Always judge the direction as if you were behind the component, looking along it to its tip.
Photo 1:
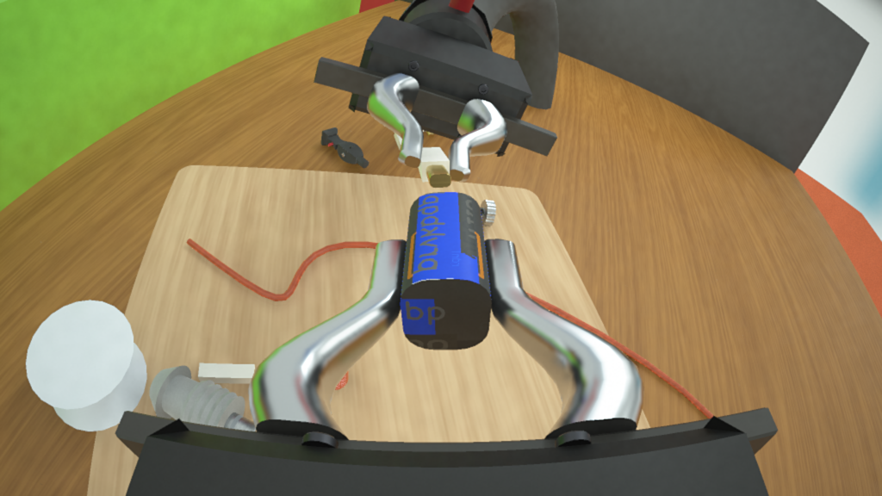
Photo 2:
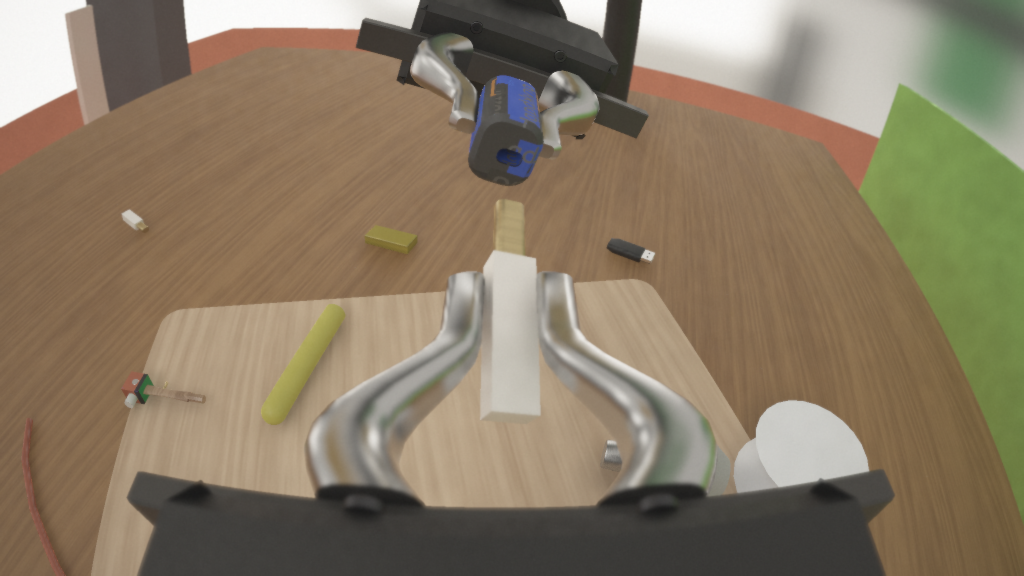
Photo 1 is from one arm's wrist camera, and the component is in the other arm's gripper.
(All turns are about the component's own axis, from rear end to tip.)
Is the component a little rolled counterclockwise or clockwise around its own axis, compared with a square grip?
Clockwise
